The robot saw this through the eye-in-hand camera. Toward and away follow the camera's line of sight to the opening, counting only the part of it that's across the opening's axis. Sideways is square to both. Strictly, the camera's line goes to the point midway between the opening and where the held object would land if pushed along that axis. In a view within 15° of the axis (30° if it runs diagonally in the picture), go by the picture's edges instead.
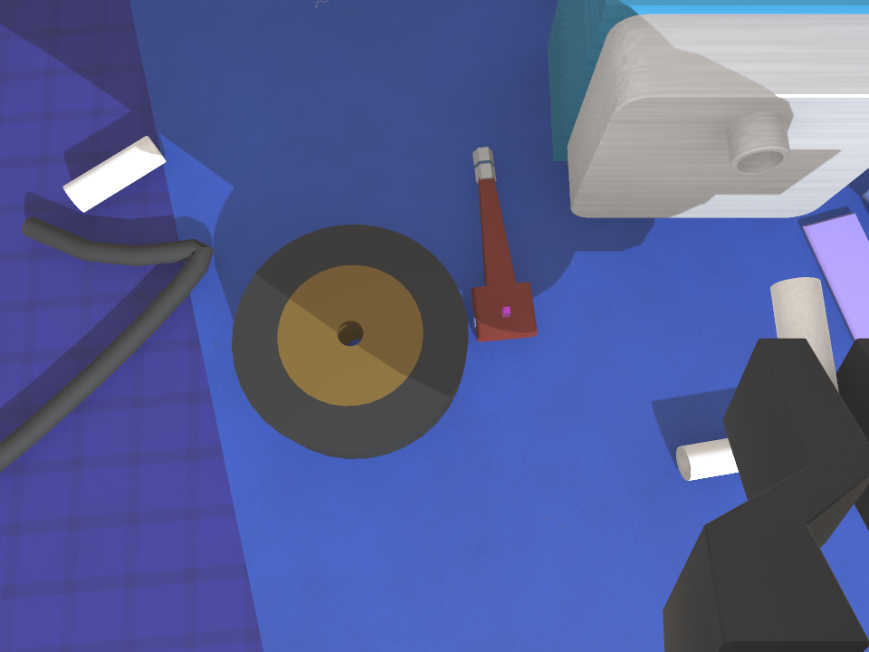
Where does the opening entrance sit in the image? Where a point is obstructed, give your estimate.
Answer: (759, 162)
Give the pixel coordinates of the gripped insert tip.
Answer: (795, 284)
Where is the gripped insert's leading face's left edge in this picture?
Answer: (770, 288)
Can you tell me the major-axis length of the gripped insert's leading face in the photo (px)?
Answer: 50 px
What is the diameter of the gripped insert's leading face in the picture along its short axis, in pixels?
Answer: 13 px
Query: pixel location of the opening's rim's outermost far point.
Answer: (761, 171)
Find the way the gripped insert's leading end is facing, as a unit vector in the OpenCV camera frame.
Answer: [0.00, -0.96, 0.27]
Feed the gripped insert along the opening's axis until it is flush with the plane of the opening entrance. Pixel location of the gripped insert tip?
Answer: (774, 149)
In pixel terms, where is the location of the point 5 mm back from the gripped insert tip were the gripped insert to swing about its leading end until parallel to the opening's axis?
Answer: (799, 310)
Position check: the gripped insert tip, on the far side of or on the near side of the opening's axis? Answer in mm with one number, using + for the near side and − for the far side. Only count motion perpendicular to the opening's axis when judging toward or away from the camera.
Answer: 3.9
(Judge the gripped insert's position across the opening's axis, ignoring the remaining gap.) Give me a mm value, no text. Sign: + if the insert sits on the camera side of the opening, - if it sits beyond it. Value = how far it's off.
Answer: 3.9
